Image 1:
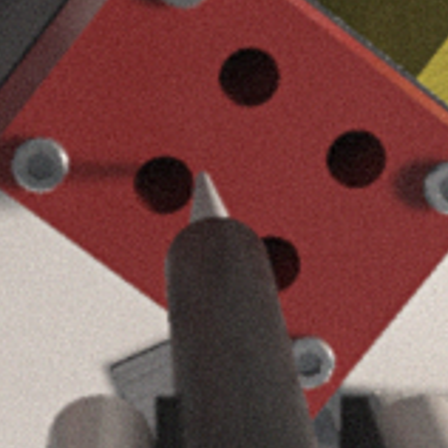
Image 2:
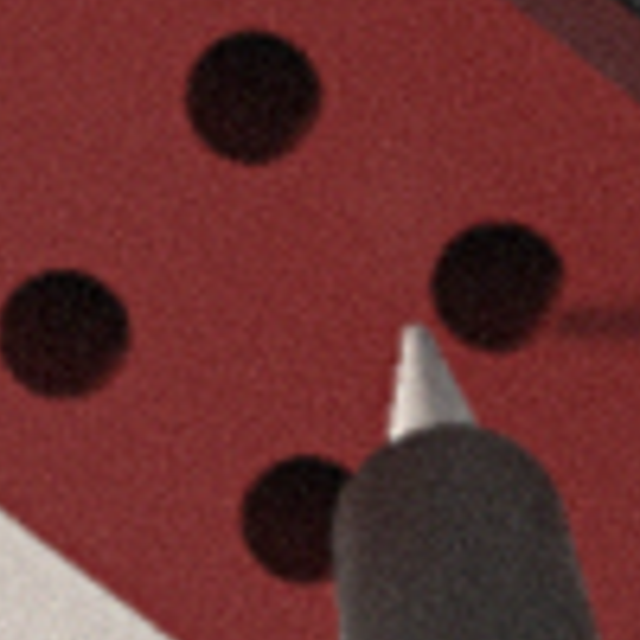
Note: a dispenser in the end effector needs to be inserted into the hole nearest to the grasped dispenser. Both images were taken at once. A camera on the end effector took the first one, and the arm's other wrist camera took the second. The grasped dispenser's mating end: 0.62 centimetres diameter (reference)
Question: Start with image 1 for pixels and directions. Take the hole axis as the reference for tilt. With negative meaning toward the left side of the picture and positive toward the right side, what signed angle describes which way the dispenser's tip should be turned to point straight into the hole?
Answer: -2°
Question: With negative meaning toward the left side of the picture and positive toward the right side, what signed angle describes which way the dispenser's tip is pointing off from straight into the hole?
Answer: +2°
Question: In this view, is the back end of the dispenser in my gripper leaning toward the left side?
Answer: Yes
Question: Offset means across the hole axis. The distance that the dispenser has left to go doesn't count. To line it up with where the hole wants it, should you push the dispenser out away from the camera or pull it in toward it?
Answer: Push out
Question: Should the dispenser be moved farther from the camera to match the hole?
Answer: Yes
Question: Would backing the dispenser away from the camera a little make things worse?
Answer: No
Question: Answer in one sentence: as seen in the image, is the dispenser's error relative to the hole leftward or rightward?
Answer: Its error is rightward.
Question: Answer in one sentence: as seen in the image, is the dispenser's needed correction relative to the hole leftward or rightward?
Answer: Its needed correction is leftward.
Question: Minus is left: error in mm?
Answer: 4.5 mm
